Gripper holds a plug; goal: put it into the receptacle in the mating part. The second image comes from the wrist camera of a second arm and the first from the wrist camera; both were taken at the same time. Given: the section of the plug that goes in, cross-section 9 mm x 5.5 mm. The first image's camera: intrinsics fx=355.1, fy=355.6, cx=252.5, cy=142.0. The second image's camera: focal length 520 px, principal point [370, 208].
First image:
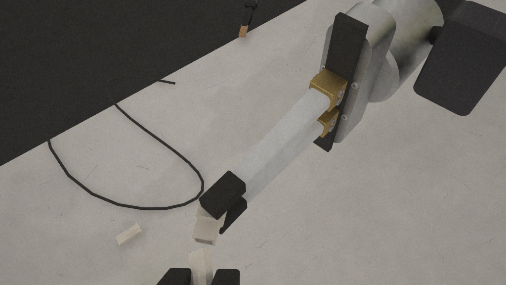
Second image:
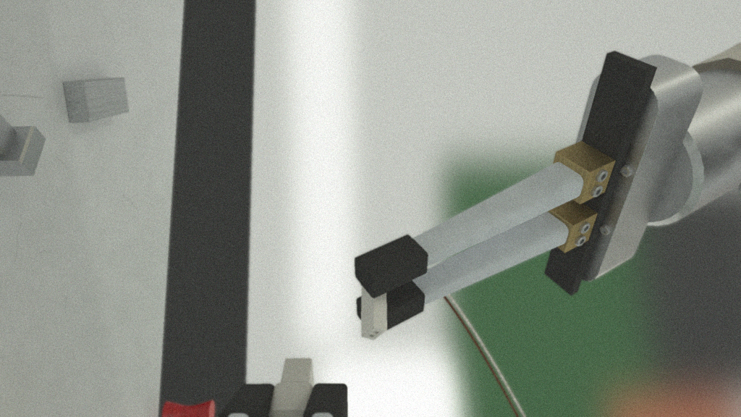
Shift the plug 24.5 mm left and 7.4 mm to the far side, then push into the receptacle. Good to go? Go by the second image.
Not yet. Tilt the plug's rear end 2° right and 21° to the far side, pivoting on its tip. Roll it 32° clockwise, as seen from its rear end. Then make that move, and push it straight in.

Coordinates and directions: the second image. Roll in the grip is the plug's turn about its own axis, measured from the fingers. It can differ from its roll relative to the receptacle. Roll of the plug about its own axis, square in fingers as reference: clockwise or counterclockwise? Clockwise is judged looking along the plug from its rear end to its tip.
Counterclockwise
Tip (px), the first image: [199, 251]
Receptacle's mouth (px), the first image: [203, 241]
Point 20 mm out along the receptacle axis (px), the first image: [193, 278]
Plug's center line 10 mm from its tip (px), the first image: [201, 272]
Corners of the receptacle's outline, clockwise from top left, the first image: [194, 238], [211, 241], [212, 244], [196, 241]
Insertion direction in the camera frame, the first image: [0.19, -0.82, 0.55]
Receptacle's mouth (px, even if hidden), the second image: [300, 370]
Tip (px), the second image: [373, 334]
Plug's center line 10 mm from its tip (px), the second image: [373, 308]
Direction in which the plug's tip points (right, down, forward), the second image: [0.00, 0.77, -0.64]
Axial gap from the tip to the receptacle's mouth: 12.3 mm
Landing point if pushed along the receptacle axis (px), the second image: [373, 360]
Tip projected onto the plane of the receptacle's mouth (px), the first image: [206, 226]

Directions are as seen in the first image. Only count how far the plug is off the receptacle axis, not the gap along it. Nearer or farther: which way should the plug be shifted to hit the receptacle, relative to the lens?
Farther

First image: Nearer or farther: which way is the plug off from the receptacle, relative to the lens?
Nearer
